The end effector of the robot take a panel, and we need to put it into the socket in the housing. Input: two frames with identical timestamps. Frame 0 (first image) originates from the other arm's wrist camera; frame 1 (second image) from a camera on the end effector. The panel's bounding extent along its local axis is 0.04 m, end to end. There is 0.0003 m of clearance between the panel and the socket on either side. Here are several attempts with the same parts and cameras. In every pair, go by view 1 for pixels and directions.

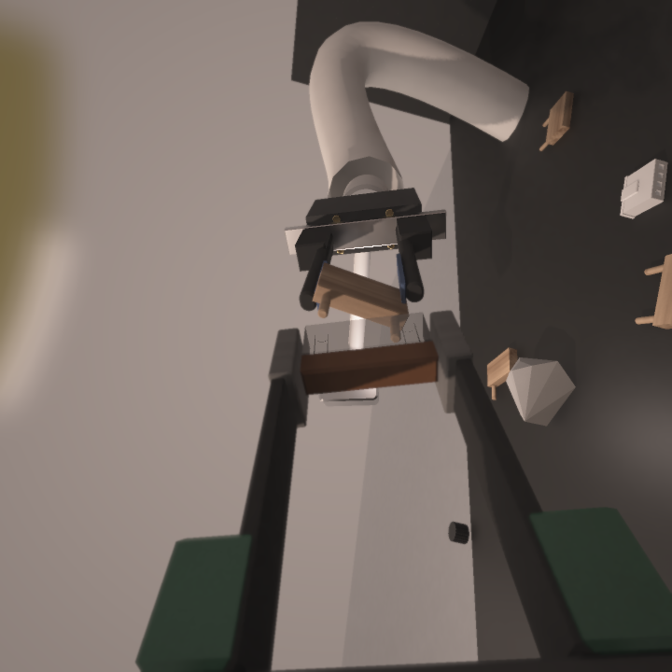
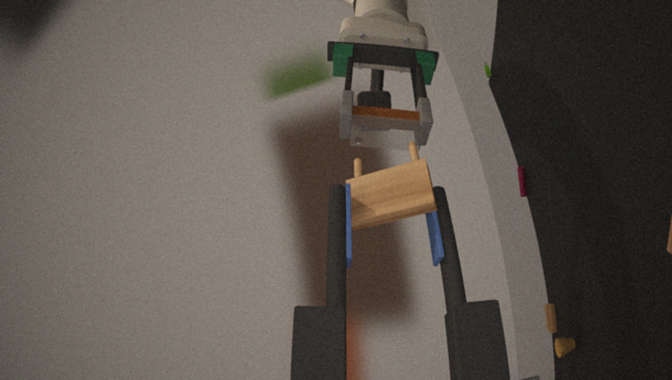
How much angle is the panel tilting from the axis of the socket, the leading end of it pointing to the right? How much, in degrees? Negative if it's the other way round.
-4
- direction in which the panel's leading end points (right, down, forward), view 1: [-0.08, 0.53, -0.84]

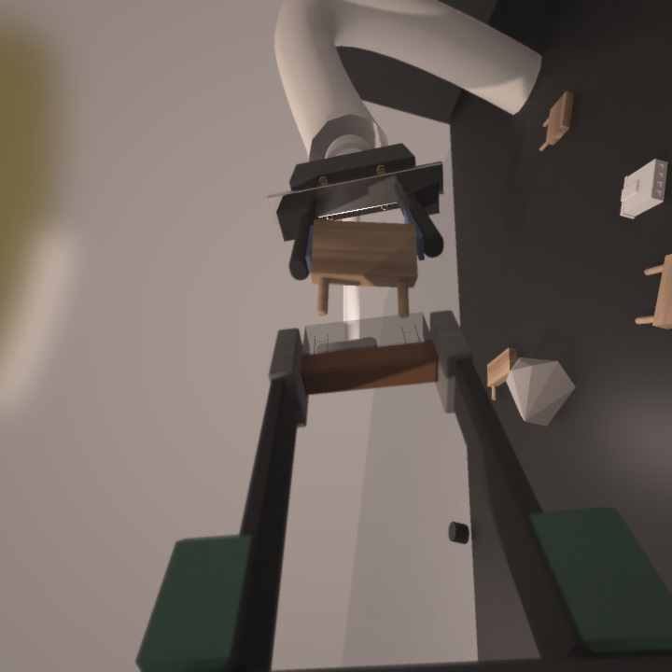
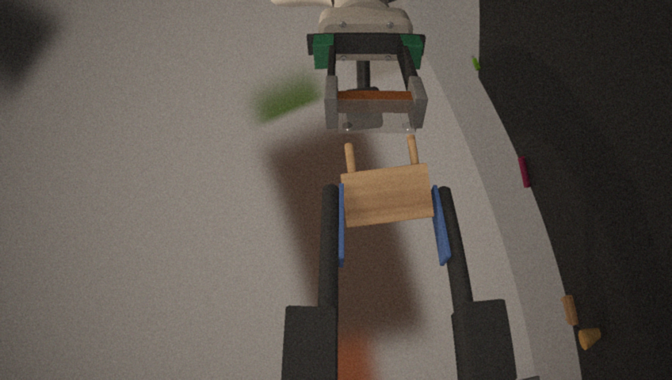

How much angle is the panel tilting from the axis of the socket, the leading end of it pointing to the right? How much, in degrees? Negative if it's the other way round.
-6
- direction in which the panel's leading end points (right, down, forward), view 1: [-0.03, 0.93, -0.38]

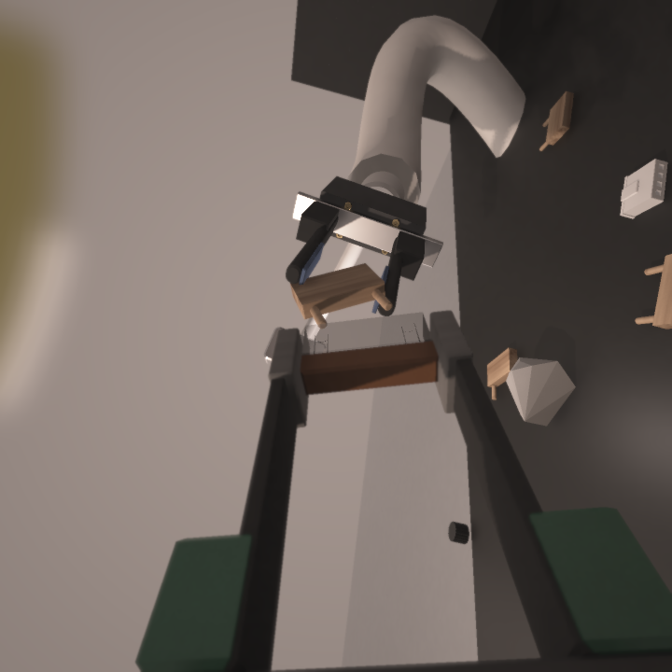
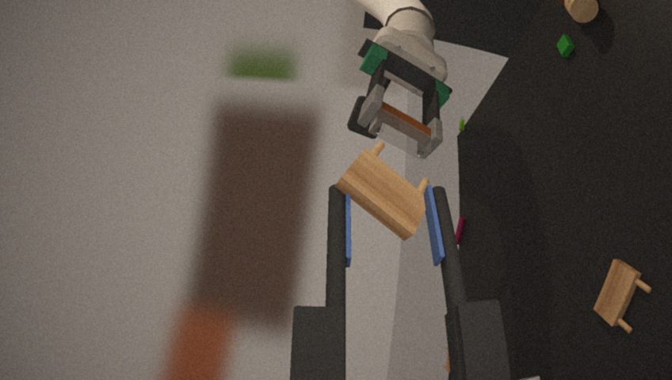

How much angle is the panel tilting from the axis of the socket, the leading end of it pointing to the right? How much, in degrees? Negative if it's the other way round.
18
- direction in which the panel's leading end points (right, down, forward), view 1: [0.31, 0.51, -0.80]

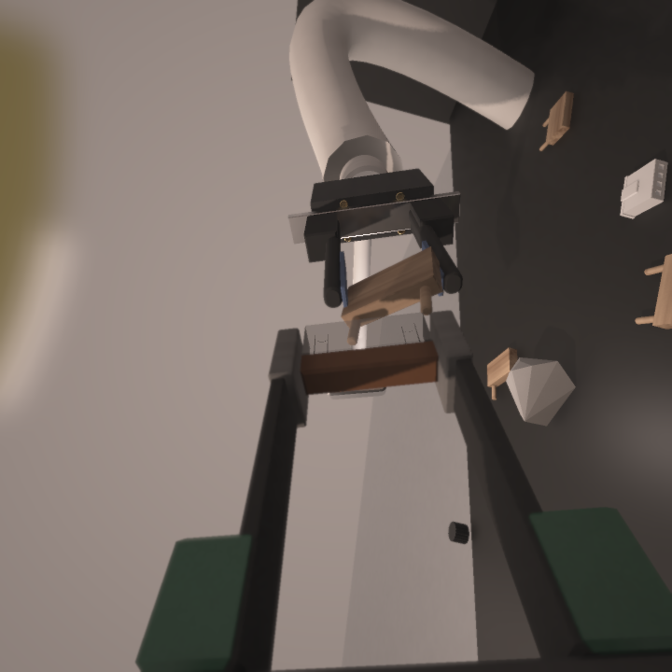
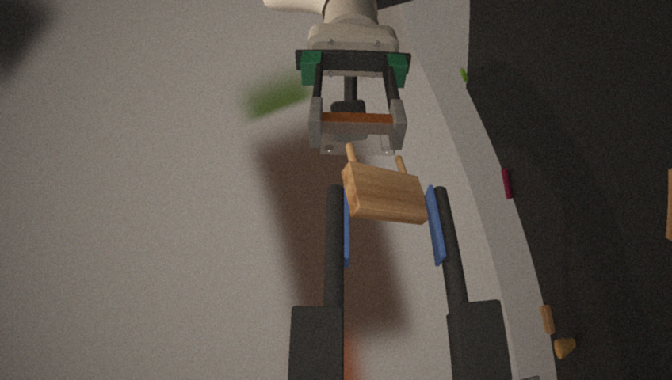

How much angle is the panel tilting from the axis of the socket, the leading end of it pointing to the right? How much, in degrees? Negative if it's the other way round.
-10
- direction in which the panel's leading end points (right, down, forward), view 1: [-0.16, 0.61, -0.78]

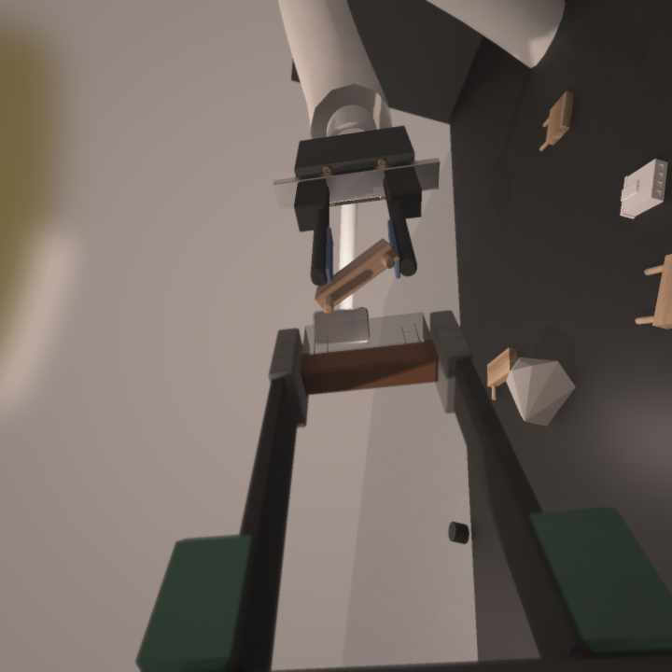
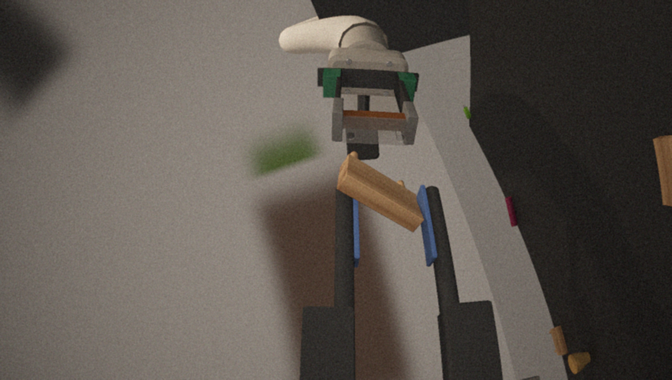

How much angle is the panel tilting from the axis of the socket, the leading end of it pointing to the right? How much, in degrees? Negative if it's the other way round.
2
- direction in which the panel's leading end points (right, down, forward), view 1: [0.00, 0.33, -0.94]

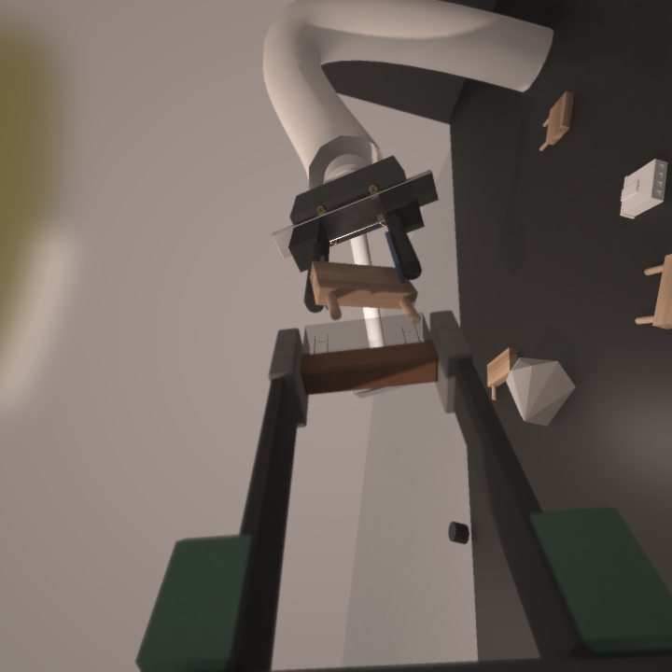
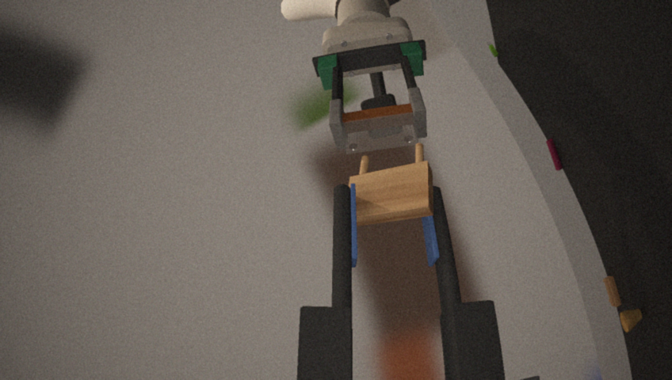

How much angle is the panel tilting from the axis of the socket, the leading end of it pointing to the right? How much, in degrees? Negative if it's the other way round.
9
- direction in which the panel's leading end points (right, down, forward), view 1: [0.15, 0.56, -0.82]
